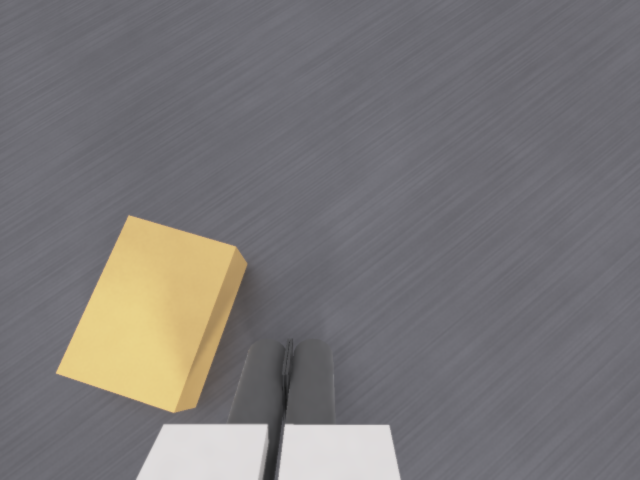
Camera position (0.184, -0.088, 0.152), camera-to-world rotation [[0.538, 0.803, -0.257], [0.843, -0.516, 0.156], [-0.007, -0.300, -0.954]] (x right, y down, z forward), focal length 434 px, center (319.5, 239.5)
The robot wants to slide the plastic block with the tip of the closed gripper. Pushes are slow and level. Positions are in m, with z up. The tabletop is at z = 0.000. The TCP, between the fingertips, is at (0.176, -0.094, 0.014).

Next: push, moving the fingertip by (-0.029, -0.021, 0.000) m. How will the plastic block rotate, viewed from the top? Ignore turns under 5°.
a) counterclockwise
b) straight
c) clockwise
b

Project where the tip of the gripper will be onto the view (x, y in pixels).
(186, 320)

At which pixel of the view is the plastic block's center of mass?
(162, 312)

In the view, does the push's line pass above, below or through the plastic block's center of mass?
Through it
